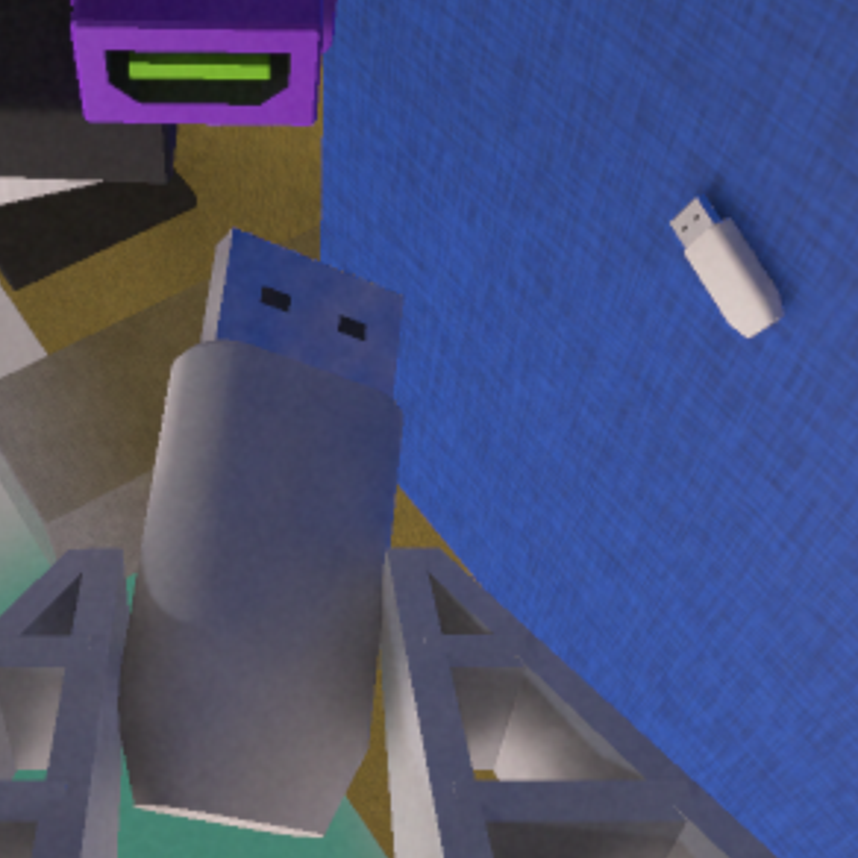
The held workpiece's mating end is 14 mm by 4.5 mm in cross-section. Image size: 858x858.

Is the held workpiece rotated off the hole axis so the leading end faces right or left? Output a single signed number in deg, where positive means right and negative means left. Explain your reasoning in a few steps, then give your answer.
Leading end at (306, 273)
30 mm back along its center line: (250, 678)
If it were straight, that would be at (304, 661)
The difference has a component of 50.9 px left
At about 15.82 px/mm, that's 50.9 / 15.82 = 3.2 mm
Its back end leans asin(3.2 / 30) = 6° that way, so its leading end points right
Answer: 6
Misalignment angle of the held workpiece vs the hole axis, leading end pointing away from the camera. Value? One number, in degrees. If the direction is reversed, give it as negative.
-9
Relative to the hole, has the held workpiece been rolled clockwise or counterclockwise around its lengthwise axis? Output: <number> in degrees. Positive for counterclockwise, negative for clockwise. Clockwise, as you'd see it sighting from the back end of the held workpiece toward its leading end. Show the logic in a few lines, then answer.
Across its leading end, its midline runs from (219, 239) to (387, 305)
Matched to the hole, that would run from (210, 262) to (403, 284)
So it's rolled about 27° clockwise
Answer: -27
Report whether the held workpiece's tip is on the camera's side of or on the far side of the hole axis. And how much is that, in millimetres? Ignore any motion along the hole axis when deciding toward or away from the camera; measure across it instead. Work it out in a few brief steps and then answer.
Leading end at (306, 273), hole at (198, 78)
Gap along the axis ≈ 19.9 mm
Pushed straight in, it lands at (307, 75)
Its miss has a component of 6.1 px towards the camera
Scale that way ≈ 10.24 px/mm
Offset = 6.1 / 10.24 = 0.6 mm
Answer: 0.6 mm to the camera's side
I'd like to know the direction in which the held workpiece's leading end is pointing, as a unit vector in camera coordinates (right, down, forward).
[0.14, -0.95, 0.27]
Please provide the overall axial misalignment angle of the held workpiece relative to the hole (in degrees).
11
